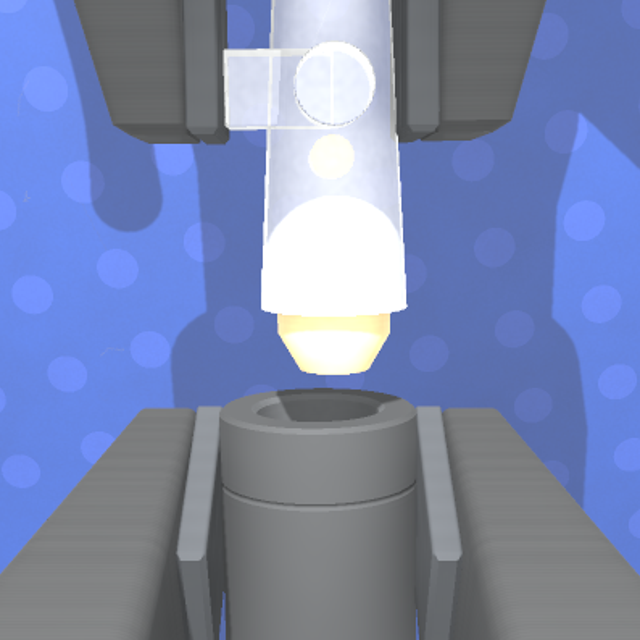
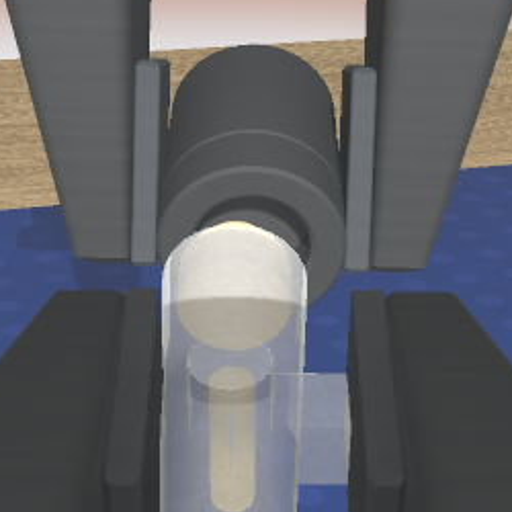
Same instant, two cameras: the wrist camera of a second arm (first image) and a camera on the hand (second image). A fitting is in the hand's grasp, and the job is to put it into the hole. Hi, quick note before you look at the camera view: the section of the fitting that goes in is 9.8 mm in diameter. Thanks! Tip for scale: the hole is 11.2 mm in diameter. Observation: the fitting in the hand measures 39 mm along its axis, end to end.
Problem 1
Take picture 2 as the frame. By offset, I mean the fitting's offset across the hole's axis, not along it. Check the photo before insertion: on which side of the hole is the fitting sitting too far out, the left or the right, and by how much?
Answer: The left, 1.5 mm
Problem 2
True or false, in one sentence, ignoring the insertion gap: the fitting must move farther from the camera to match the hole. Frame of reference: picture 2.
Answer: True, it must move farther from the camera.
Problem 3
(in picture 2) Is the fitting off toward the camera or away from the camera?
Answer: toward the camera
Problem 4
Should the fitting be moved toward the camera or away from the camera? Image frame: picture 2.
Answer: away from the camera
